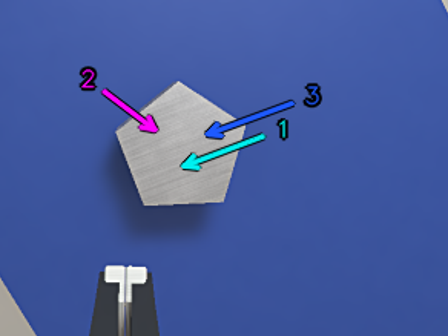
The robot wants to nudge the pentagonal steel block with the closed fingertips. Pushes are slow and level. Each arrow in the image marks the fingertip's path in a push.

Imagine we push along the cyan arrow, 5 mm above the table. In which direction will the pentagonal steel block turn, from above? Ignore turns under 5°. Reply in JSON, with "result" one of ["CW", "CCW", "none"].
{"result": "CW"}
